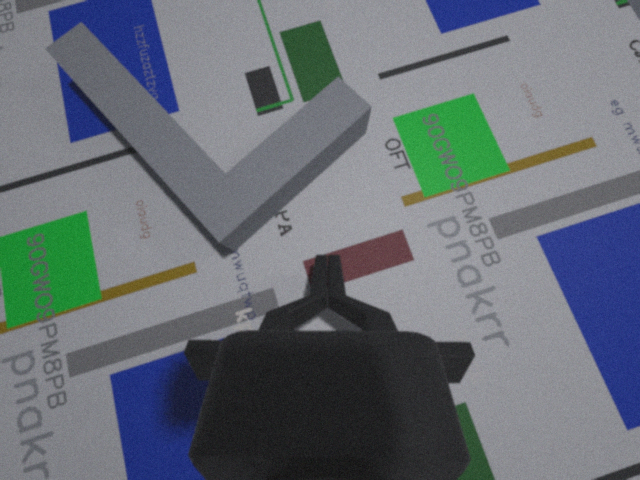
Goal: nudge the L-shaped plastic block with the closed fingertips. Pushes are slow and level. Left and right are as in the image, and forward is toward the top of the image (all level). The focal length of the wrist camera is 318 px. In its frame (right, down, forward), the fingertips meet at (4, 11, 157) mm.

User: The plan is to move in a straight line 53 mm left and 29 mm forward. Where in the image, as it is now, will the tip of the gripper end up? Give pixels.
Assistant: (224, 207)

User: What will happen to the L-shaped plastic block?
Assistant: It slides, and turns clockwise by about 10° (seen from above).

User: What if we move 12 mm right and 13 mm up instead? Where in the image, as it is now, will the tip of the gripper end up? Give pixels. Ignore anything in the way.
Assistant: (355, 258)

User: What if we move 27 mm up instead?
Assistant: (327, 253)
